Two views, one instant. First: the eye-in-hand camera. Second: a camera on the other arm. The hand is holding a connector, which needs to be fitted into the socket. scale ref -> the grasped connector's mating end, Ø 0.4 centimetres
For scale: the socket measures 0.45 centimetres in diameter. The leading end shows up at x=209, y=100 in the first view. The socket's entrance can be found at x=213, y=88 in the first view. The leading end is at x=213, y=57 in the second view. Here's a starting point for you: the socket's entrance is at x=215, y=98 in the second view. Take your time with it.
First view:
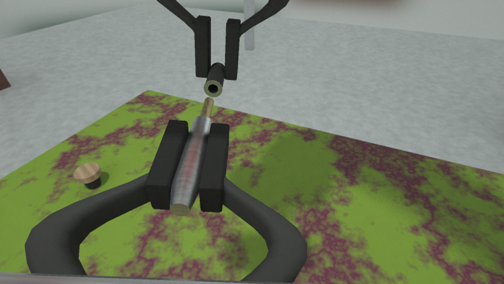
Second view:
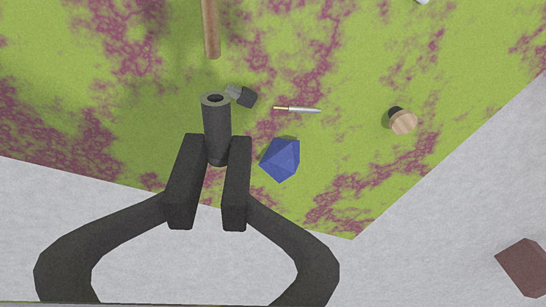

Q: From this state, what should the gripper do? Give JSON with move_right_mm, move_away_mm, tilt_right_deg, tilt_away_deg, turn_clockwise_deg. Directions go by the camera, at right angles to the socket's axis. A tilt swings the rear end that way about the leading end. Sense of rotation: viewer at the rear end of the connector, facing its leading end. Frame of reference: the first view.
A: {"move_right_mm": 0.2, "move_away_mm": 0.0, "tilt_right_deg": 0, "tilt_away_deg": 0, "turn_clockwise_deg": 0}
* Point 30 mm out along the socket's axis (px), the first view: x=203, y=125
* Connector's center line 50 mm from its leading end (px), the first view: x=184, y=191
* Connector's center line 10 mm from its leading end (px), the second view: x=209, y=13
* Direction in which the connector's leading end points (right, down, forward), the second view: [-0.07, 0.76, 0.64]
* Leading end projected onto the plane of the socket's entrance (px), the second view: x=216, y=98
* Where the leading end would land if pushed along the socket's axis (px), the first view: x=212, y=88
